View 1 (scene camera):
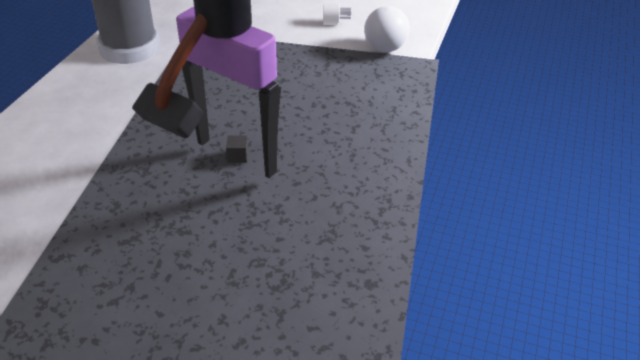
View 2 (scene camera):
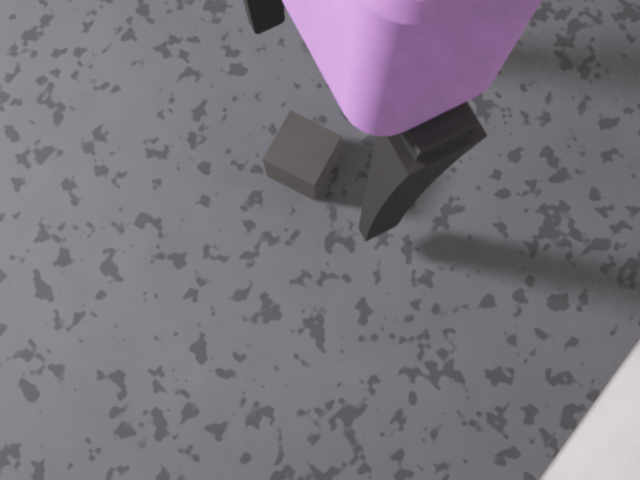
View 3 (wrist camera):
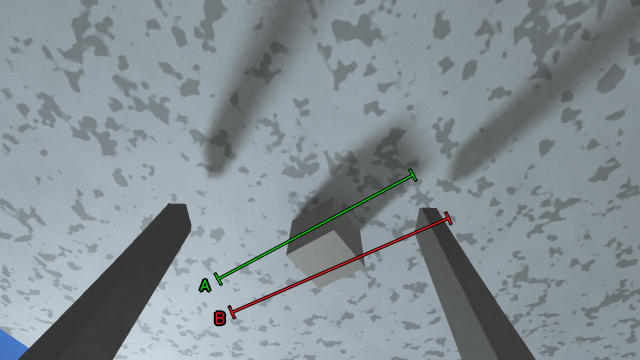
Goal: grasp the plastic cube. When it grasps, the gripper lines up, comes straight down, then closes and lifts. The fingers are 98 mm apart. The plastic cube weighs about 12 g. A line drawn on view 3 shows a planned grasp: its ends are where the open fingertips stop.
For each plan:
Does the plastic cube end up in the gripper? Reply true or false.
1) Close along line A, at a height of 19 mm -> true
